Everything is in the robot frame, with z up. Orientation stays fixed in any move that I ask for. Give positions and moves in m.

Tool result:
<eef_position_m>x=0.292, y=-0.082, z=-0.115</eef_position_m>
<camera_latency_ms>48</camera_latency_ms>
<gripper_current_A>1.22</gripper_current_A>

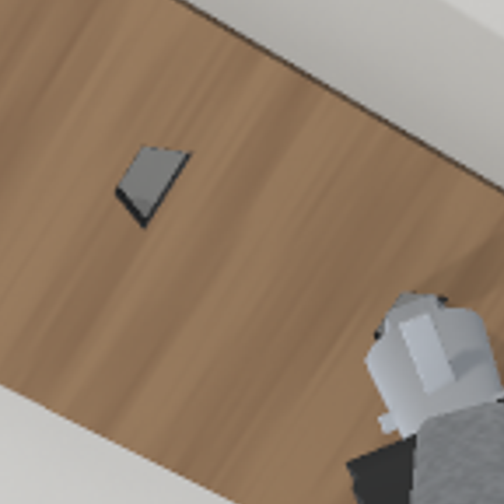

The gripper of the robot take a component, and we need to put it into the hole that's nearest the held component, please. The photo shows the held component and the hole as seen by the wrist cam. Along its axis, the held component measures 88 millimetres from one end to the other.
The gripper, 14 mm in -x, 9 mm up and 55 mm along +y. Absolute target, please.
x=0.278, y=-0.027, z=-0.106

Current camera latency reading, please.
48 ms
